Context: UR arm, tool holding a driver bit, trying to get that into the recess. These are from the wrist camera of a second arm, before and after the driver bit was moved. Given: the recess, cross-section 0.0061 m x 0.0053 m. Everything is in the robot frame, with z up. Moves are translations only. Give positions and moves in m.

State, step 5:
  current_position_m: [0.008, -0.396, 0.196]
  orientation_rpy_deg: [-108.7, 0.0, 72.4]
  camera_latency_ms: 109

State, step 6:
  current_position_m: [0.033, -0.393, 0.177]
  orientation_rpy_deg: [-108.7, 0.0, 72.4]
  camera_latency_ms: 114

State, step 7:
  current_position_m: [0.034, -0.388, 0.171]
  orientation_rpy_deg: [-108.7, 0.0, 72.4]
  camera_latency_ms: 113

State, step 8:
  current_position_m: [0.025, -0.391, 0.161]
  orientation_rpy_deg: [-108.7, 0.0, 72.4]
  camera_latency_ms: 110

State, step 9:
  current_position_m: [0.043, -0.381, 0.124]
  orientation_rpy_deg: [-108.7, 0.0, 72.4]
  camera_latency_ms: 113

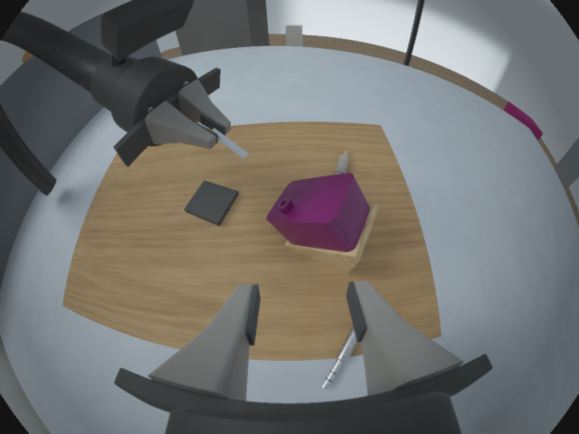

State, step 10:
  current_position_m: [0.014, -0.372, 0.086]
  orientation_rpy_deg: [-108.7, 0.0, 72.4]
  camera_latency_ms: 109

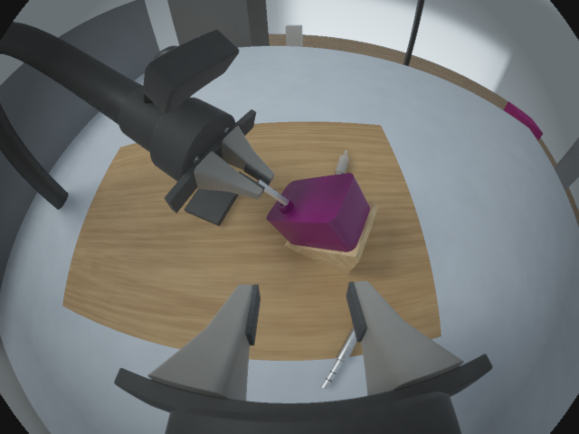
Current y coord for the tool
-0.372
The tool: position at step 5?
[0.008, -0.396, 0.196]
